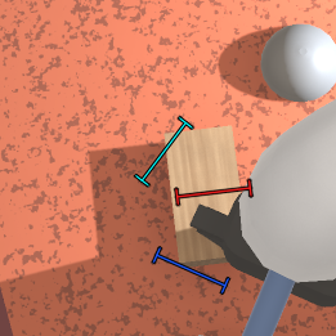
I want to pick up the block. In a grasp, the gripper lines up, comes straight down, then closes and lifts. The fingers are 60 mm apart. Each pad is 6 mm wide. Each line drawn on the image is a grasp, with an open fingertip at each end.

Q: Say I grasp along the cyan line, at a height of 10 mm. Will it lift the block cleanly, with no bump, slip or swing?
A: No
